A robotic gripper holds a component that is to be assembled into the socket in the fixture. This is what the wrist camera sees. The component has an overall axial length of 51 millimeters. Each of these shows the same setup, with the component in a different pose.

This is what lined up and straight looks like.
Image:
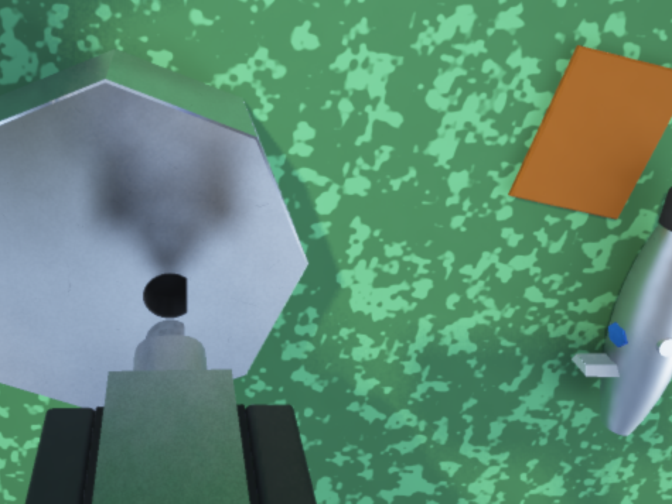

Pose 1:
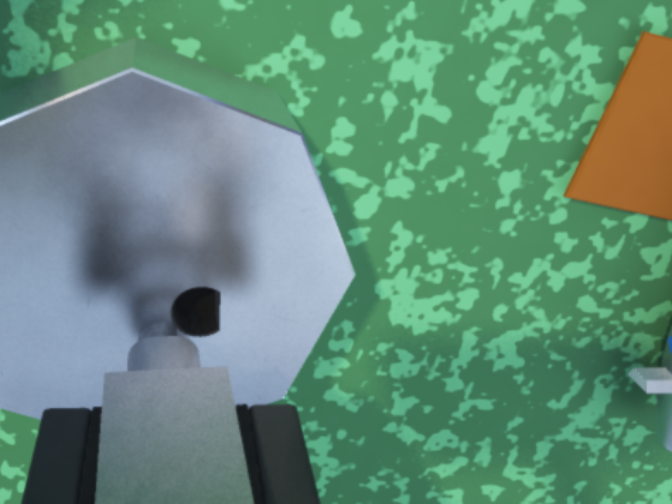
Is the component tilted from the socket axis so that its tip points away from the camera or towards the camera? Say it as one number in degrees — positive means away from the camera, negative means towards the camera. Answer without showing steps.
1
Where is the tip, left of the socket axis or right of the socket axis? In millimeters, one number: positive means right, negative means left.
-9.0
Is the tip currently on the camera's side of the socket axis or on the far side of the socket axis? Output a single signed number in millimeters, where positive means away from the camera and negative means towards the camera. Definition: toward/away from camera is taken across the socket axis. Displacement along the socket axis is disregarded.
7.0

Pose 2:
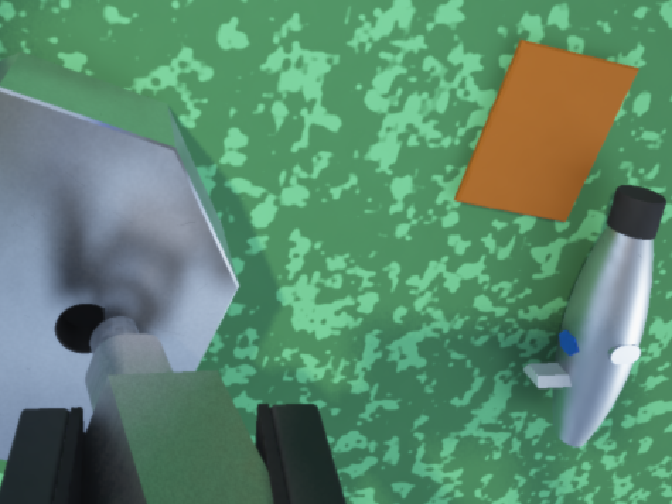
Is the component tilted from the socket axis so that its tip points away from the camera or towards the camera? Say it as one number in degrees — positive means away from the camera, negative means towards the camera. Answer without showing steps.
-5
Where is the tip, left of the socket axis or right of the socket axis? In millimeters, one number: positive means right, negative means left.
6.4
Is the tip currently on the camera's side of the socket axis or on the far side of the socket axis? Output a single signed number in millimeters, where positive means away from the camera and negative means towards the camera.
0.6

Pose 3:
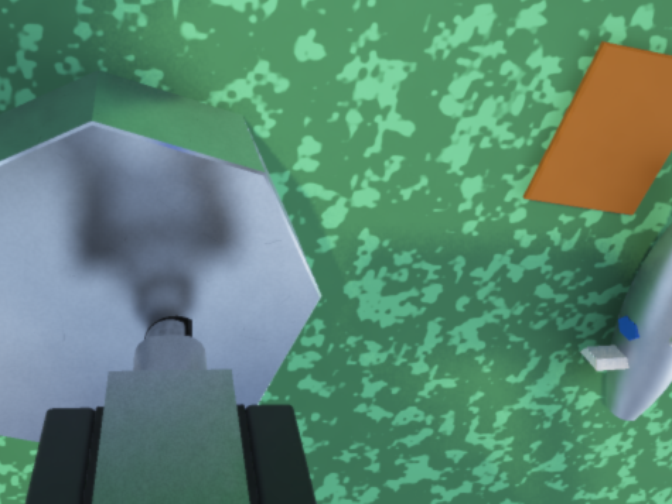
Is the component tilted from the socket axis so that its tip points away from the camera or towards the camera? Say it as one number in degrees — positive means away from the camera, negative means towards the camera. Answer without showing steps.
5
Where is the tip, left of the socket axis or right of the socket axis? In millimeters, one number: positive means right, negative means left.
-0.9
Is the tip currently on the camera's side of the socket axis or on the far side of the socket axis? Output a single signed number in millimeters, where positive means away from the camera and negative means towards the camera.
-2.2

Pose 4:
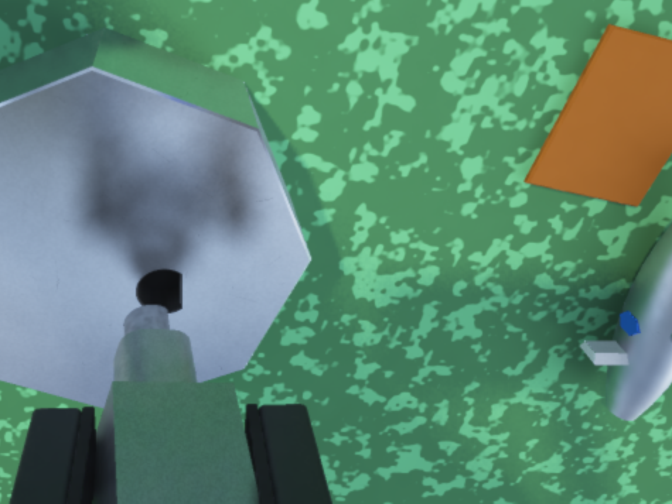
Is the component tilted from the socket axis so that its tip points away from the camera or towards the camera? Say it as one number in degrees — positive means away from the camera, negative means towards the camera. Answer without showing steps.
-10
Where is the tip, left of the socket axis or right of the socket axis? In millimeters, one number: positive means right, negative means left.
-3.5
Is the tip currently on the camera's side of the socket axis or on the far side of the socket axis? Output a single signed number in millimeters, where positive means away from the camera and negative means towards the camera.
-0.3

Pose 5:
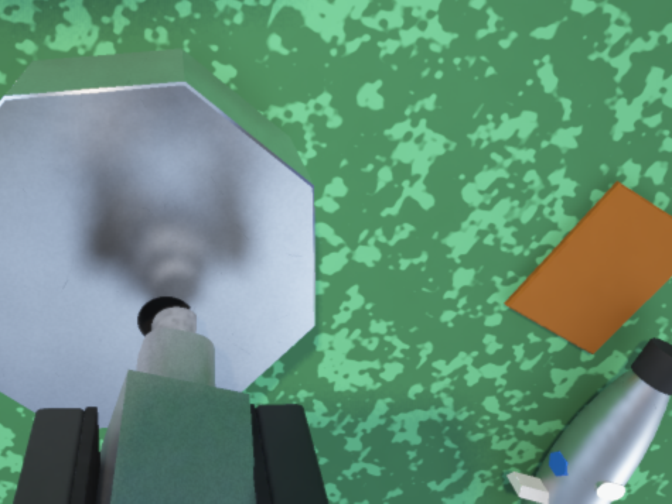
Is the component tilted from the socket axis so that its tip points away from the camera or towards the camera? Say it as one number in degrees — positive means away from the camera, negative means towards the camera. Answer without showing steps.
-11
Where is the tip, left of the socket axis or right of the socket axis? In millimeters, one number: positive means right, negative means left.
2.6
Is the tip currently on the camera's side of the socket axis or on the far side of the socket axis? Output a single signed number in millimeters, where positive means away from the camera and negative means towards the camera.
-3.5

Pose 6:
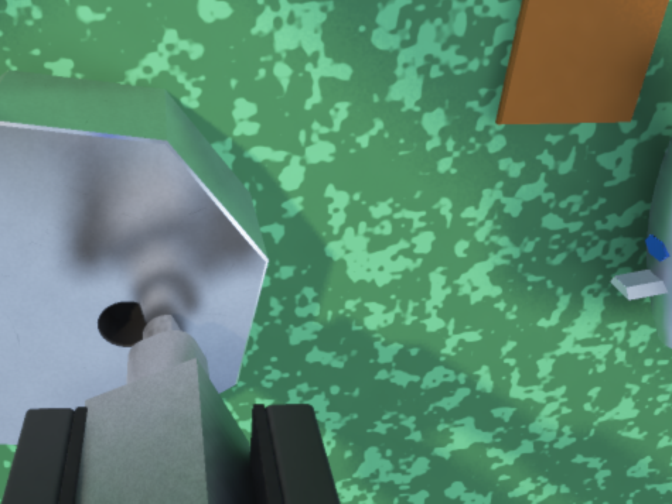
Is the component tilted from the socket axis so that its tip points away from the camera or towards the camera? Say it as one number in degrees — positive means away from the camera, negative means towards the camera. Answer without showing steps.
0
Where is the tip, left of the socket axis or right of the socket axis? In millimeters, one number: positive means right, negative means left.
9.2
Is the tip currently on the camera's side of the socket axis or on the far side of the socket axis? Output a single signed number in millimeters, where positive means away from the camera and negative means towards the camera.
0.9

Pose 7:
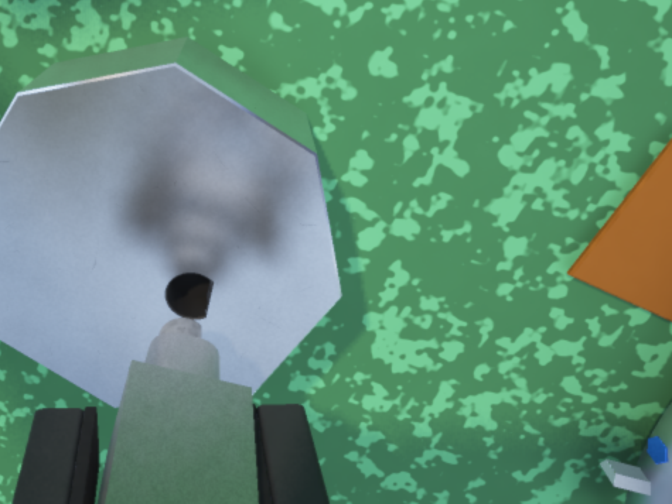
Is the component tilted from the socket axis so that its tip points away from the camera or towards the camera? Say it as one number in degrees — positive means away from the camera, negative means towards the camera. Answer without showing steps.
-2
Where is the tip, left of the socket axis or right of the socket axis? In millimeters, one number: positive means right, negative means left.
-0.7
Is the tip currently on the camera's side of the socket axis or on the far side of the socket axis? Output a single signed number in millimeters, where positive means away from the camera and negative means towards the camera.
2.4
